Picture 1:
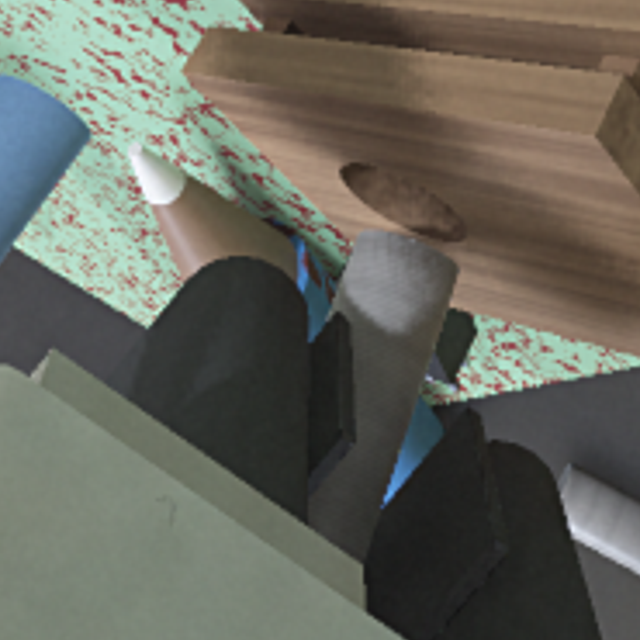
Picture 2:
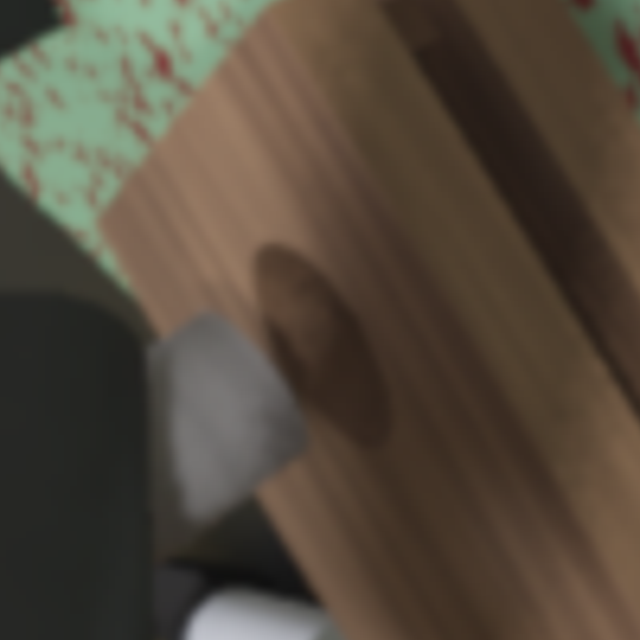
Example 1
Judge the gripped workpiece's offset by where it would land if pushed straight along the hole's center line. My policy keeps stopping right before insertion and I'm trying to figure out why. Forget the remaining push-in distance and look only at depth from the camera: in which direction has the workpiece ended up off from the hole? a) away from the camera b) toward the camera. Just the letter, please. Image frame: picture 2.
a
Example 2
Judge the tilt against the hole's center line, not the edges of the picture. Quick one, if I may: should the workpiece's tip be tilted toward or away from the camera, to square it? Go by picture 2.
Away
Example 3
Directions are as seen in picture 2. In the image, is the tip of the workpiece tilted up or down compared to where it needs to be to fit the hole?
up
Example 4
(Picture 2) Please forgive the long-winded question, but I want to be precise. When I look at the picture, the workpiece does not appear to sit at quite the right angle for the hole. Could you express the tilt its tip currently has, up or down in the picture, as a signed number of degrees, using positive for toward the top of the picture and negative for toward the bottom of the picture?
+6°
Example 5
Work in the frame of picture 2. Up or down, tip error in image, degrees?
Up 6°
